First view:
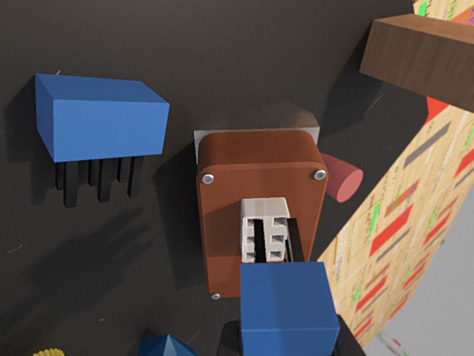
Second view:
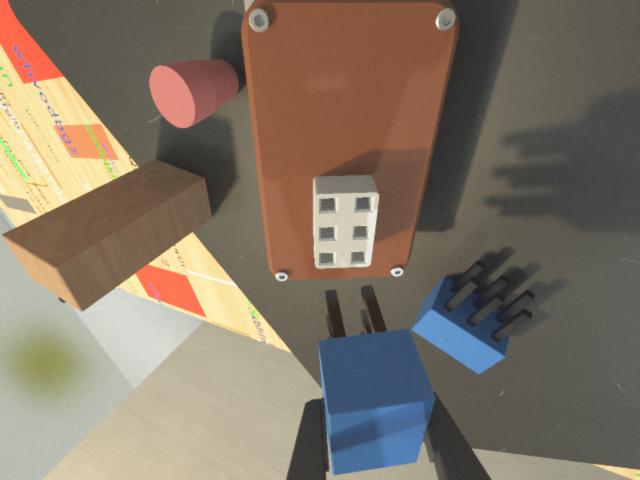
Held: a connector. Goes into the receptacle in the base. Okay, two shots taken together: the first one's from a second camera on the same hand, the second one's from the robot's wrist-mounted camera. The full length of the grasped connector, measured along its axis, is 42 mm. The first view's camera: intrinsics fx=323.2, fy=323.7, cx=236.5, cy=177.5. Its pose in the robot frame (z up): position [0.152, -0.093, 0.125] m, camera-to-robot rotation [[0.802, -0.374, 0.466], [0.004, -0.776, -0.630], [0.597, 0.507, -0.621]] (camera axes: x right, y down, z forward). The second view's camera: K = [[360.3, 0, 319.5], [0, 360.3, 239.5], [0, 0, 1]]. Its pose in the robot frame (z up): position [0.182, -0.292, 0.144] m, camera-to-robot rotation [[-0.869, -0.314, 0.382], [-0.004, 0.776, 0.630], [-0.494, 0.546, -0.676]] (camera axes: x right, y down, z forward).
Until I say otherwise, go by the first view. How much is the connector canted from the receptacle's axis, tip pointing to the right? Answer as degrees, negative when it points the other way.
4
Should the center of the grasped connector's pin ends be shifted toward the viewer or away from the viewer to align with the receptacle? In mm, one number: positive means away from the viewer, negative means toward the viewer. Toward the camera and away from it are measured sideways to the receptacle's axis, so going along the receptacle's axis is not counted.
21.0
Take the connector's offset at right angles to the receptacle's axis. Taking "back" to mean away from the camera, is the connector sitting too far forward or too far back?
too far forward
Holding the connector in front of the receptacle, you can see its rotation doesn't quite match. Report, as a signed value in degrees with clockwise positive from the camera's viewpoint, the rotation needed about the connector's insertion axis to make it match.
+3 degrees
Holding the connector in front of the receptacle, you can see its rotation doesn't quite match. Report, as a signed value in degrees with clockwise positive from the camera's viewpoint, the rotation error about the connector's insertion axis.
-3 degrees
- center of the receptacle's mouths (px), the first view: (264,240)
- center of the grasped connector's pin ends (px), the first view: (273,242)
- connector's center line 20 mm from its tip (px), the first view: (278,289)
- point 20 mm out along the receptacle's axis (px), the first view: (270,276)
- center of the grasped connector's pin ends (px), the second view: (348,315)
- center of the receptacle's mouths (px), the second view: (344,233)
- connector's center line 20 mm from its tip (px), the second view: (360,365)
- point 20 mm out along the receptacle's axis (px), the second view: (352,272)
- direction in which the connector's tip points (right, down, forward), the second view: [-0.12, -0.61, 0.78]
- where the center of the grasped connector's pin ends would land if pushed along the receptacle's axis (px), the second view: (342,276)
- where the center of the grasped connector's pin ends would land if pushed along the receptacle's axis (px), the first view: (267,208)
